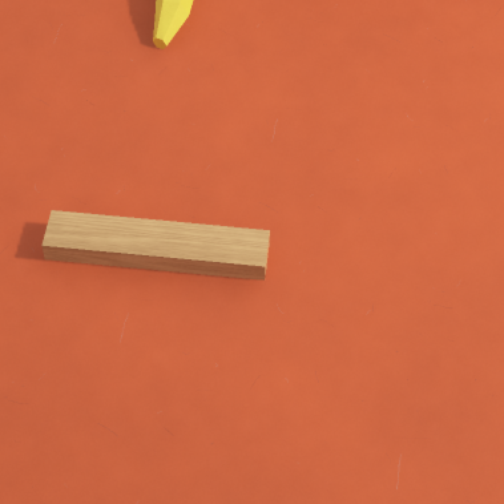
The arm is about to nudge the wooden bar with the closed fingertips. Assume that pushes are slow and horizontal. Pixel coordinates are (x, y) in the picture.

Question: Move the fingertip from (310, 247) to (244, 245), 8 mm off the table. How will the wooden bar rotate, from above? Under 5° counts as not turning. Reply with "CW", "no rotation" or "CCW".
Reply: no rotation
